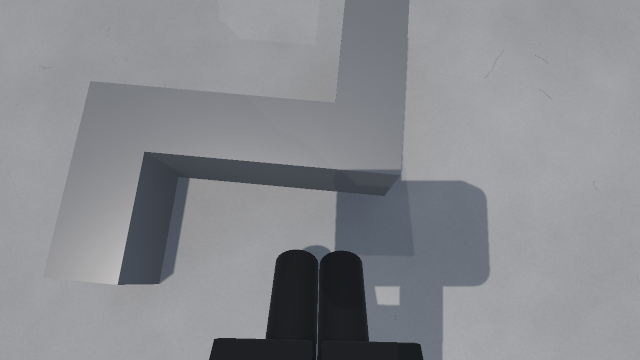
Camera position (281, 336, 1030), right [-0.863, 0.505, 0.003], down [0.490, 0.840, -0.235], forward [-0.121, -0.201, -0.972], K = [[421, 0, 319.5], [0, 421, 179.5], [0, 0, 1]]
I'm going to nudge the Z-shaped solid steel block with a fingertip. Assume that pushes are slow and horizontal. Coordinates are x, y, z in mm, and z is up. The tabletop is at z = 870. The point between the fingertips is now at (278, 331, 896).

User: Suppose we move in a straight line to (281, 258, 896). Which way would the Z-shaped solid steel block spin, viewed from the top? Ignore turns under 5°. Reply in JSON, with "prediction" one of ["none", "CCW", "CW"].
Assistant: {"prediction": "none"}

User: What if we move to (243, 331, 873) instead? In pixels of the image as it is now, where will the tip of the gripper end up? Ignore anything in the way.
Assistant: (398, 217)
